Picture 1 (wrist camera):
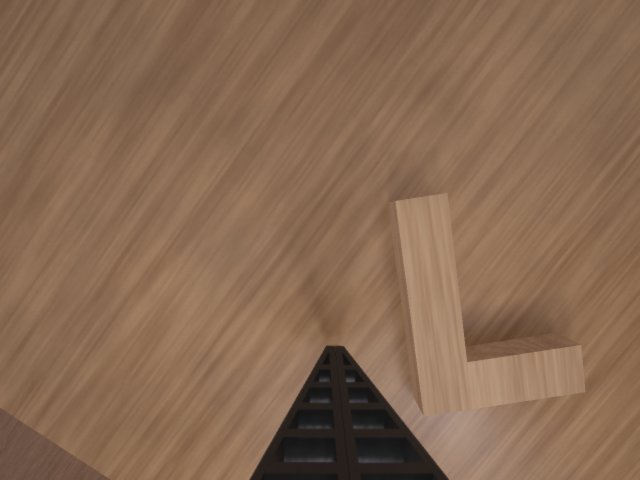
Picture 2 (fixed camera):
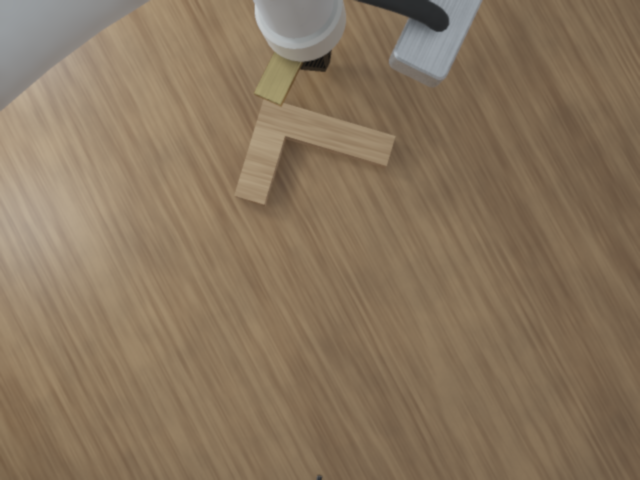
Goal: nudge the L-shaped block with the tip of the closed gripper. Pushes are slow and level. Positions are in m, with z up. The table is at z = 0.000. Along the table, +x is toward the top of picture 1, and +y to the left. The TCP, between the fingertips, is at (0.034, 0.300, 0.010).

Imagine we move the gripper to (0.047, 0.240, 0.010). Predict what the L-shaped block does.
It slides along with almost no turn.

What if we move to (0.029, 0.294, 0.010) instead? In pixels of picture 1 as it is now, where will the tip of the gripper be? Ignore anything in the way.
(346, 363)

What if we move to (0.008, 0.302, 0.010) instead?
(332, 399)

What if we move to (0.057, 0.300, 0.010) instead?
(334, 315)

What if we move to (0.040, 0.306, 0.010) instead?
(324, 345)
